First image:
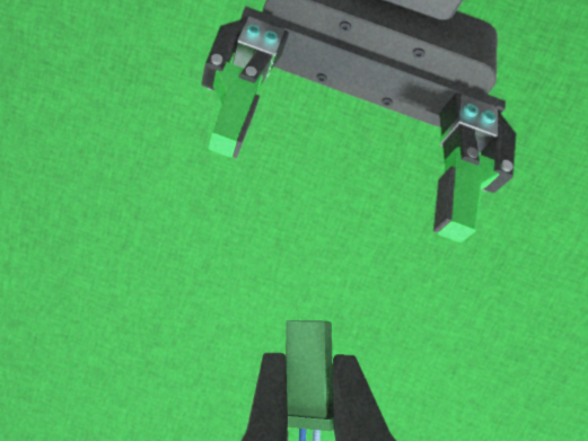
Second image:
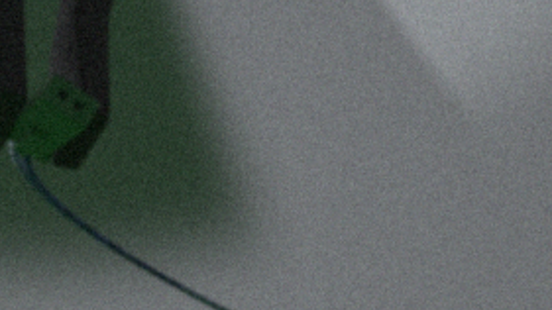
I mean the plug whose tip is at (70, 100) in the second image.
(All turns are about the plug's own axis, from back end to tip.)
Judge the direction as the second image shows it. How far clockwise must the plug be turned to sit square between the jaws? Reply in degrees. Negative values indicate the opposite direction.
-23
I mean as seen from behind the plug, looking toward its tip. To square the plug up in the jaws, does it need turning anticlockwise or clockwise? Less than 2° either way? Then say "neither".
Clockwise
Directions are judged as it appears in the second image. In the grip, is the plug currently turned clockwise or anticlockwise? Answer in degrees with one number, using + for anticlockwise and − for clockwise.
-23
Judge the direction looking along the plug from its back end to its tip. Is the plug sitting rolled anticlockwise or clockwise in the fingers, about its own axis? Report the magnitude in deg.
23° anticlockwise
